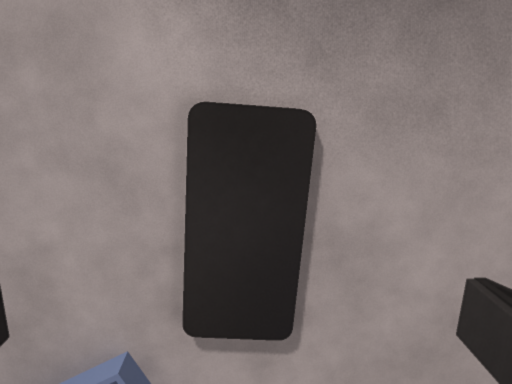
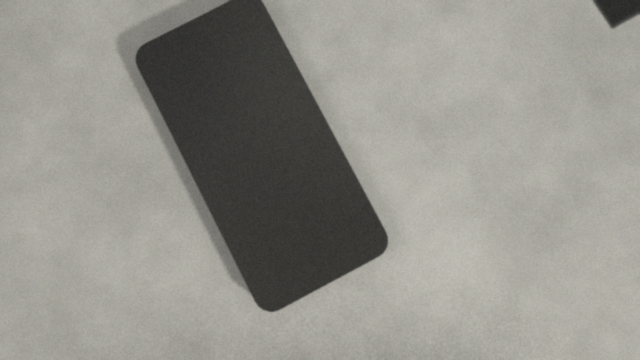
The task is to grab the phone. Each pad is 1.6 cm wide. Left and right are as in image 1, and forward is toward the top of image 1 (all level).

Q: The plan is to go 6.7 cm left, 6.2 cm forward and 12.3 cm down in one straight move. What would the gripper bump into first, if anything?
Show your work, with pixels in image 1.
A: Path of the gripper's tip: [238, 306] to [107, 65]
Height above the table: 14.3 cm to 2.0 cm
Nothing is in the way.
Answer: Nothing
